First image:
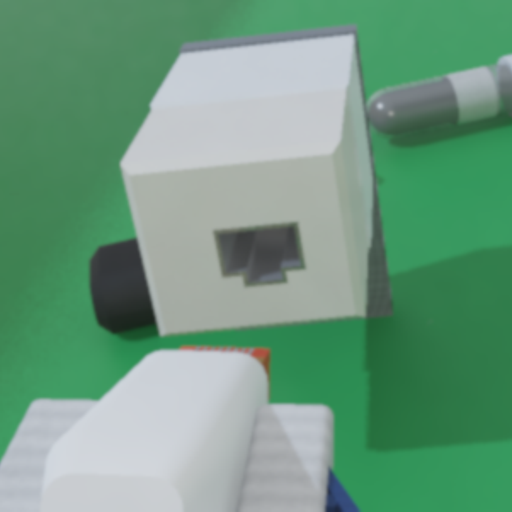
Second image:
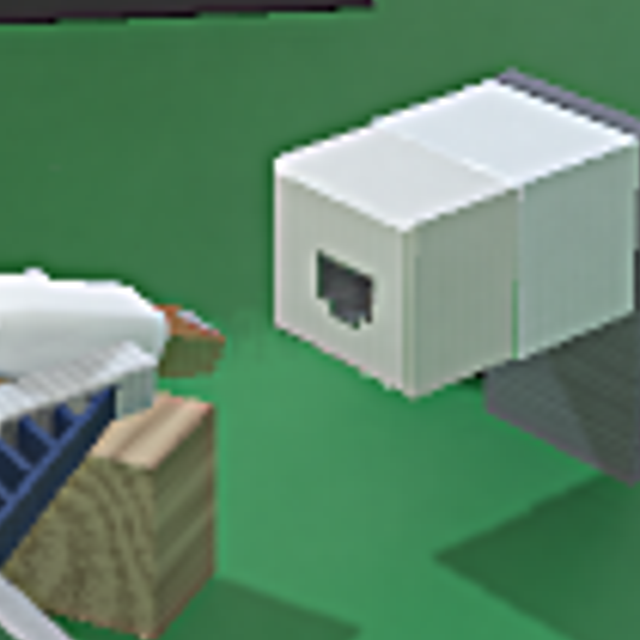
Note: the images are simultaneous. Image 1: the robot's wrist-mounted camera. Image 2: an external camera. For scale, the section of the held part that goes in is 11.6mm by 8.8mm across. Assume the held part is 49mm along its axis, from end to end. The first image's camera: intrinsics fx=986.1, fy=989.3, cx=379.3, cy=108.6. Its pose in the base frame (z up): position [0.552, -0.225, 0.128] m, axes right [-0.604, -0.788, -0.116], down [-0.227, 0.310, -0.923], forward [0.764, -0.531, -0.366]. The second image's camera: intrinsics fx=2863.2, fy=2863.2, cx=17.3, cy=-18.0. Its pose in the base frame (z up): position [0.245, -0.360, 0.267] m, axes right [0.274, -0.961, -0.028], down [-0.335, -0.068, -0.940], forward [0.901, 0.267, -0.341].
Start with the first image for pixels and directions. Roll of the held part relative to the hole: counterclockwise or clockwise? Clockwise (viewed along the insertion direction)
clockwise
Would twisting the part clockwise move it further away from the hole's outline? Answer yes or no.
Yes
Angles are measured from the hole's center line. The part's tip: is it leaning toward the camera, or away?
away
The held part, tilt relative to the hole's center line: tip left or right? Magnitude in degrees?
right, 7°
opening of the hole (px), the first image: (259, 249)
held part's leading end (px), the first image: (226, 372)
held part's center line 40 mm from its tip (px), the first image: (142, 491)
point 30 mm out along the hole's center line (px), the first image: (232, 363)
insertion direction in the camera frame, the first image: [0.01, -0.37, 0.93]
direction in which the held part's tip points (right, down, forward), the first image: [0.03, 0.00, 1.00]
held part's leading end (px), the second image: (199, 341)
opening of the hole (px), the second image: (345, 287)
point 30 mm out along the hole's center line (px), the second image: (209, 339)
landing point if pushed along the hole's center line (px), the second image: (342, 287)
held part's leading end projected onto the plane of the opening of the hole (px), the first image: (255, 251)
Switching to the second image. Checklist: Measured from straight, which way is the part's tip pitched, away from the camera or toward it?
The tip is pitched 13° away from the camera.
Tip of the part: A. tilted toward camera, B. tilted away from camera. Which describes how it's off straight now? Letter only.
B
